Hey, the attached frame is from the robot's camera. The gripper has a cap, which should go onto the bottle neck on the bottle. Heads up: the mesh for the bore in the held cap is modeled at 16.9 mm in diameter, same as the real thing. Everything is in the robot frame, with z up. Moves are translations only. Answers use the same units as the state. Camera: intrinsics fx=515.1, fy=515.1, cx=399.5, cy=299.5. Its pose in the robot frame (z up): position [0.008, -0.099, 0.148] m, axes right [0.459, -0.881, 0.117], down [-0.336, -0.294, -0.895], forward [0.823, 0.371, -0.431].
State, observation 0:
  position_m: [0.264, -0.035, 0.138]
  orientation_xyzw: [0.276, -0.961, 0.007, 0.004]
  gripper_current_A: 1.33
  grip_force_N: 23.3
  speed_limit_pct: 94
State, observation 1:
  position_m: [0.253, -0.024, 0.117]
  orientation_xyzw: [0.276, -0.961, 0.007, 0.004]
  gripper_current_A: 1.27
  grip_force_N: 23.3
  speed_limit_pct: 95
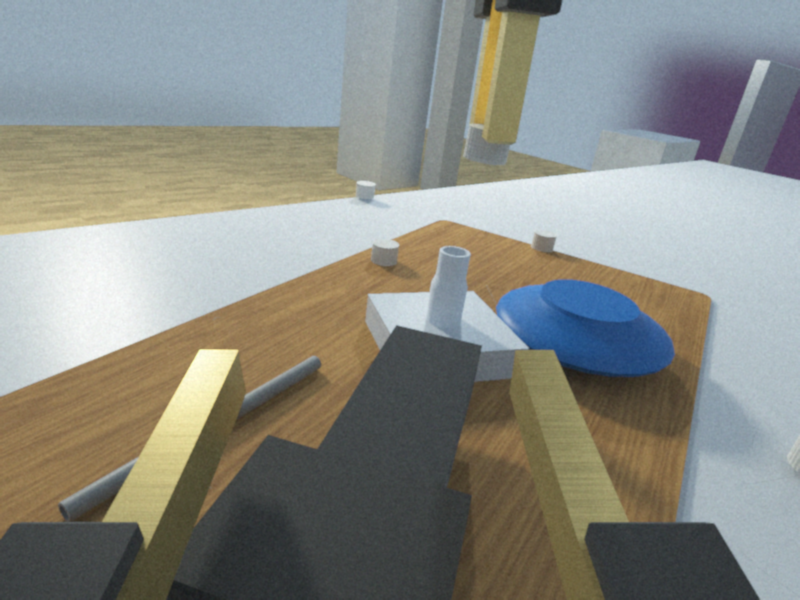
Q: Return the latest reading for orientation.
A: [0.276, -0.961, 0.007, 0.004]
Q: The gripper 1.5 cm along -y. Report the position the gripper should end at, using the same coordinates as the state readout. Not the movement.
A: [0.253, -0.039, 0.117]
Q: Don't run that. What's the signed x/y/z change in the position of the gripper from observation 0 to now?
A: [-0.011, 0.011, -0.021]
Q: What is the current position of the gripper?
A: [0.253, -0.024, 0.117]
